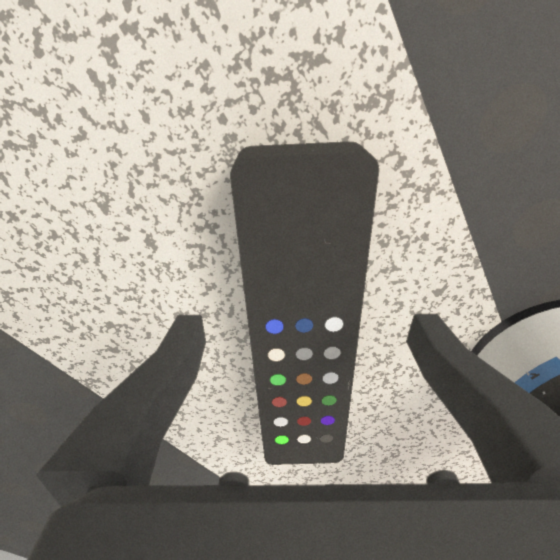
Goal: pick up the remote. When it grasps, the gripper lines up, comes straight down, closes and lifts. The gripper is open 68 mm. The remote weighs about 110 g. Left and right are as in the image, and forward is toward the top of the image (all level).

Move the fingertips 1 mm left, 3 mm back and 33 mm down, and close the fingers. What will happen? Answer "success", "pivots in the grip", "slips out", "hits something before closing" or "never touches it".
success
